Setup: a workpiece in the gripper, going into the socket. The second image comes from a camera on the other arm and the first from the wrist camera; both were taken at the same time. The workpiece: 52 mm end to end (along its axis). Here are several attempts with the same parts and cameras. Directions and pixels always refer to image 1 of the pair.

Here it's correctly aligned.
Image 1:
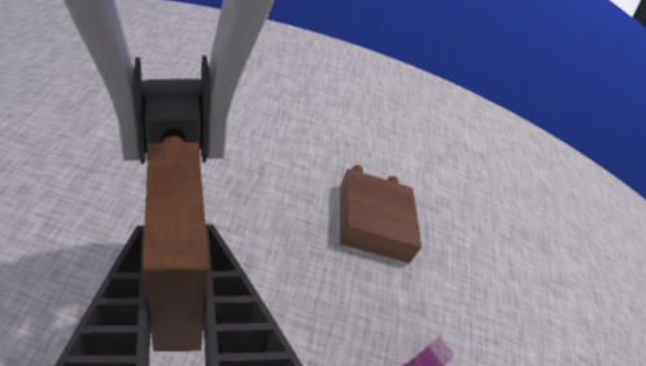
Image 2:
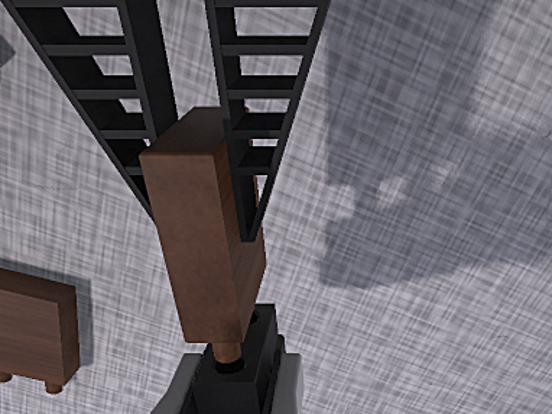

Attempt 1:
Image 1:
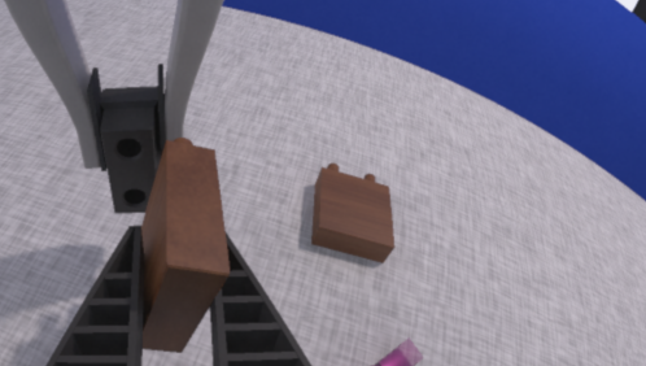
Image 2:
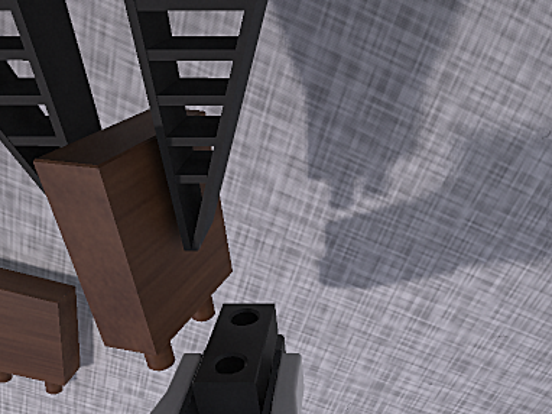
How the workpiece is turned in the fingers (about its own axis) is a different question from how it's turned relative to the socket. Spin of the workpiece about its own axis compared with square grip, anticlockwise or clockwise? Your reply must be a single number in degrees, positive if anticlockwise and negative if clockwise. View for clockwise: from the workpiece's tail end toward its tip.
-15
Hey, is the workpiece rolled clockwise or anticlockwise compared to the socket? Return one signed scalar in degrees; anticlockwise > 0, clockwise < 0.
-15

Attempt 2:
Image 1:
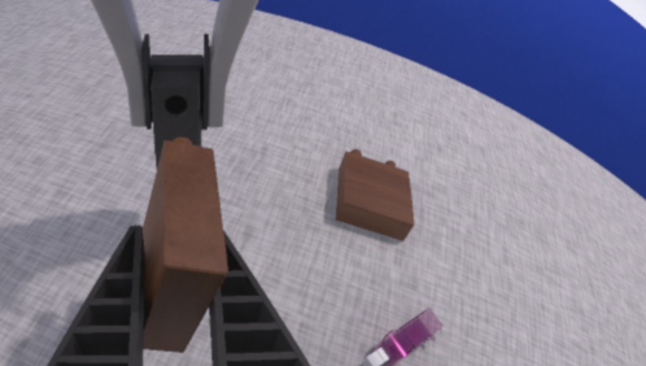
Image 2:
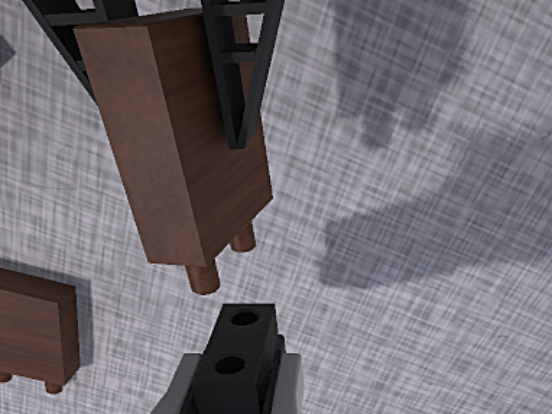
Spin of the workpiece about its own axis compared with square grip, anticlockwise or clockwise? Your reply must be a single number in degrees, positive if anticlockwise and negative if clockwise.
-13
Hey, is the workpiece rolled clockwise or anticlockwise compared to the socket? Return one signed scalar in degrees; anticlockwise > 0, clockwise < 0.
-13

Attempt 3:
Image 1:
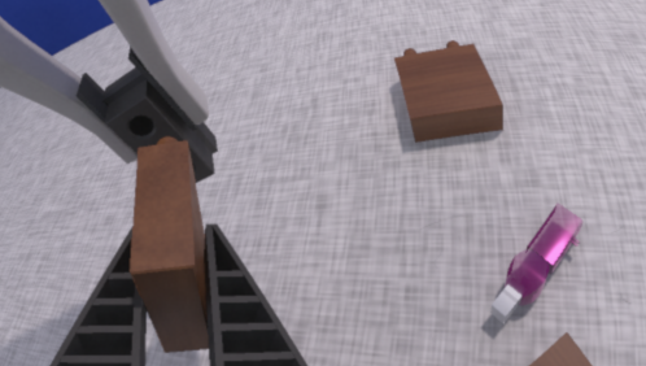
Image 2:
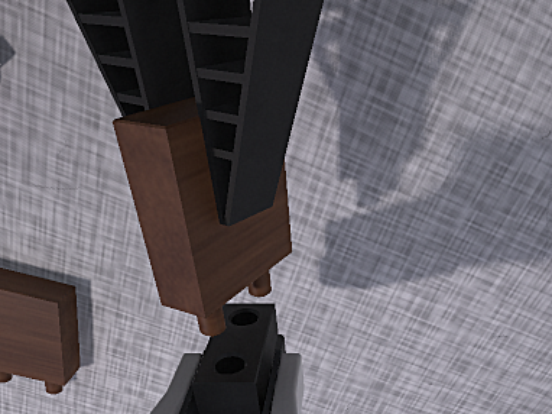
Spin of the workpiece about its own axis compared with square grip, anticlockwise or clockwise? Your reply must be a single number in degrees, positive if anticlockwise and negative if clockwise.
9
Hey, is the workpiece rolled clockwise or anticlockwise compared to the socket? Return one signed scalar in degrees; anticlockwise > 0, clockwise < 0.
-26
